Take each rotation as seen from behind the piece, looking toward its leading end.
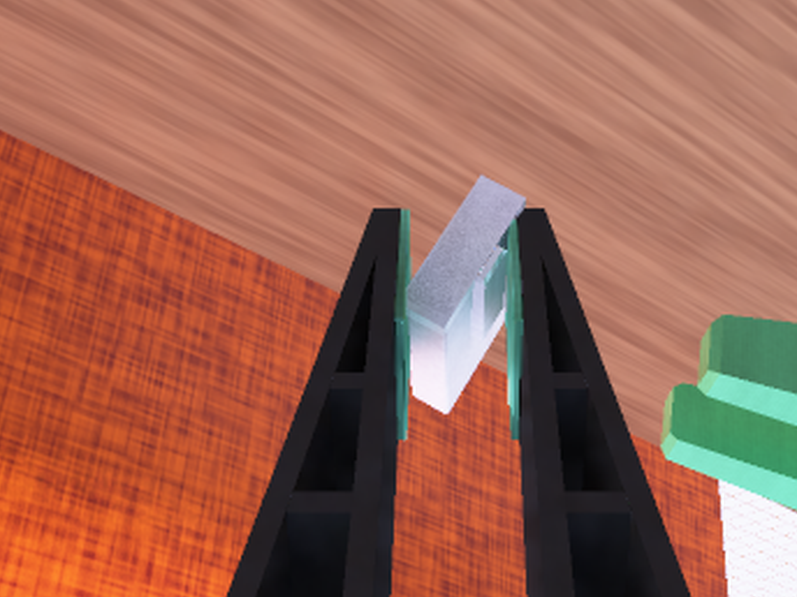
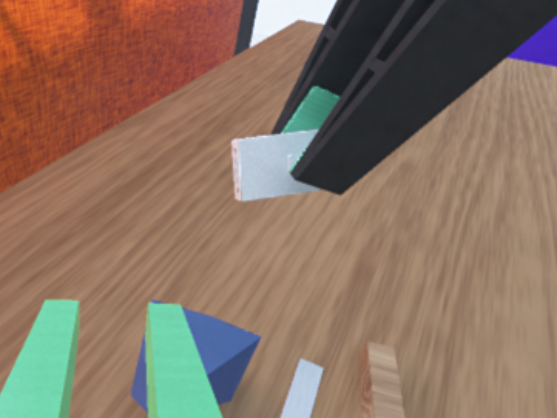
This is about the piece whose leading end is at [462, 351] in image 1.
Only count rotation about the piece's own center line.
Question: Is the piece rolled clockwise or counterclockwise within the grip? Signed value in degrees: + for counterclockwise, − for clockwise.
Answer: -31
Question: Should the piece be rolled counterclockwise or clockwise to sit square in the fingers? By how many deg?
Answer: 31° counterclockwise
